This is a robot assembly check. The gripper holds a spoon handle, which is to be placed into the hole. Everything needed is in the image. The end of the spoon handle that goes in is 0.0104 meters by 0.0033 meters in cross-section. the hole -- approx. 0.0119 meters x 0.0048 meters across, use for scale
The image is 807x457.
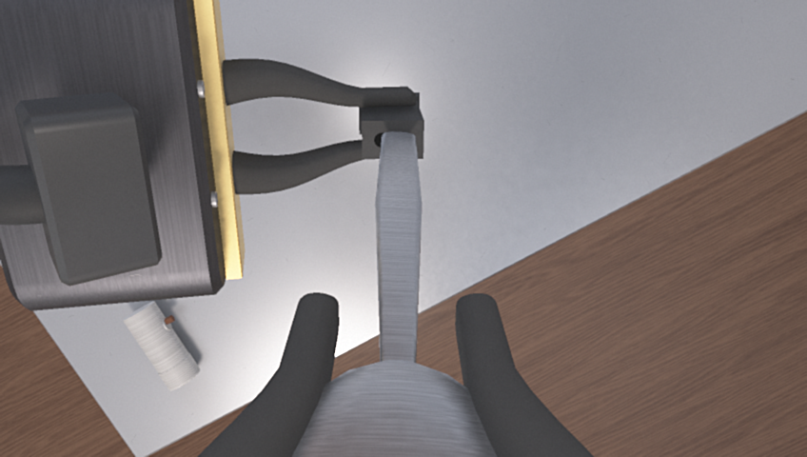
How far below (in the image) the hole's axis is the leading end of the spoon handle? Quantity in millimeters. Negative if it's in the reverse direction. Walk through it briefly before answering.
Leading end at (398, 135), hole at (393, 140)
Gap along the axis ≈ 0.3 mm
Pushed straight in, it lands at (398, 134)
Its miss has a component of 5.3 px up in the image
Scale that way ≈ 3.13 px/mm
Offset = 5.3 / 3.13 = 1.7 mm
Answer: -1.7
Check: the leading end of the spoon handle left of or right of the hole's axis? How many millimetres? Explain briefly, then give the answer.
Leading end at (398, 135), hole at (393, 140)
Gap along the axis ≈ 0.3 mm
Pushed straight in, it lands at (398, 134)
Its miss has a component of 5.8 px right
Scale that way ≈ 3.19 px/mm
Offset = 5.8 / 3.19 = 1.8 mm
Answer: 1.8 mm right
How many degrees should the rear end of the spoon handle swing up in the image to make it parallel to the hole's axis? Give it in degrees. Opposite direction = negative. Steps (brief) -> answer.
Leading end at (398, 135)
50 mm back along its center line: (398, 188)
If it were straight, that would be at (408, 187)
The difference has a component of 0.5 px down in the image
At about 3.99 px/mm, that's 0.5 / 3.99 = 0.1 mm
Its rear end leans asin(0.1 / 50) = 0° that way
Answer: 0
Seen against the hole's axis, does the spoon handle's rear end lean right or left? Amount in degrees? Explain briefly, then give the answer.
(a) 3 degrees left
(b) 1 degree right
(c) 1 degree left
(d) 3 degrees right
Leading end at (398, 135)
50 mm back along its center line: (398, 188)
If it were straight, that would be at (408, 187)
The difference has a component of 10.2 px left
At about 4.21 px/mm, that's 10.2 / 4.21 = 2.4 mm
Its rear end leans asin(2.4 / 50) = 3° that way, so its leading end points right
Answer: a
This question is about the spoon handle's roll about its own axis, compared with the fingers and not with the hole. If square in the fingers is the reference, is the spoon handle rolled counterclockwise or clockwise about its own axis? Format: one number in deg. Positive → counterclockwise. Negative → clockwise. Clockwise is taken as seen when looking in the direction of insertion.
-3
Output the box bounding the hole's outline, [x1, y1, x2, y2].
[374, 132, 411, 147]
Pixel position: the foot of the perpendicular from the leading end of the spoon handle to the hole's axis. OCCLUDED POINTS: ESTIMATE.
(393, 140)
